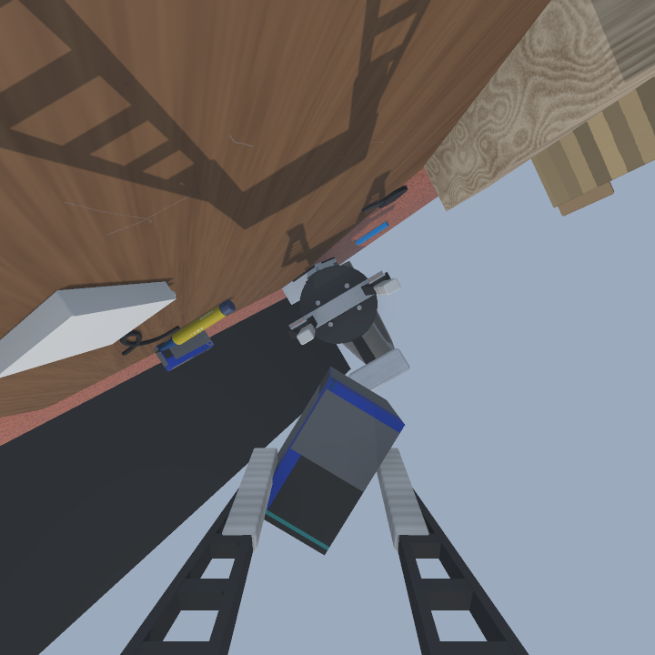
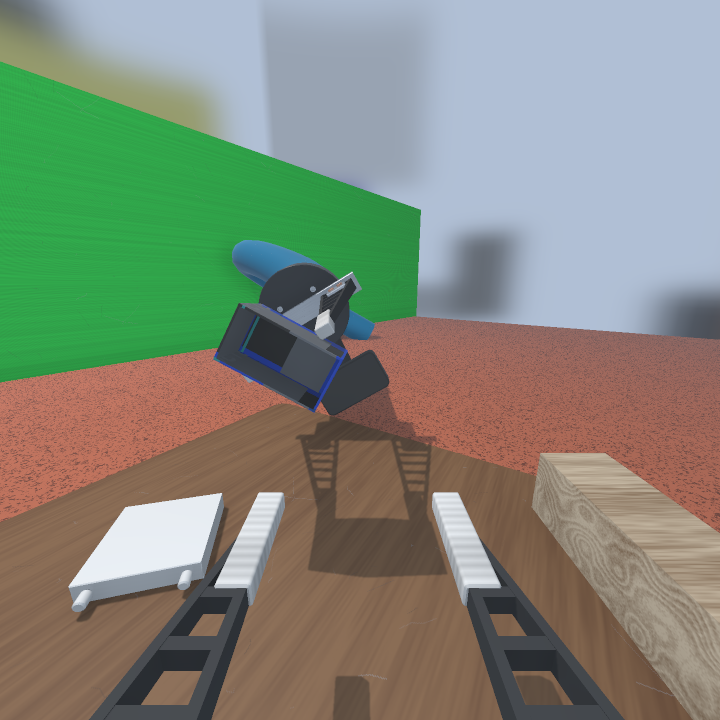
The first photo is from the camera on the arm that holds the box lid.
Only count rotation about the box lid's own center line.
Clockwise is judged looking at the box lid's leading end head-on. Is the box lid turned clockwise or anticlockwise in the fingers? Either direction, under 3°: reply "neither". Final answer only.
anticlockwise

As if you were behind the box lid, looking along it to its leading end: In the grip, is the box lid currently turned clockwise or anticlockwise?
clockwise

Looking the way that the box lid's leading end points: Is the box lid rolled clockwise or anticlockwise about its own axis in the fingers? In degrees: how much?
clockwise, 31°

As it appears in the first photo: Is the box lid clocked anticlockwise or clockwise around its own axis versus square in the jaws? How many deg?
clockwise, 31°
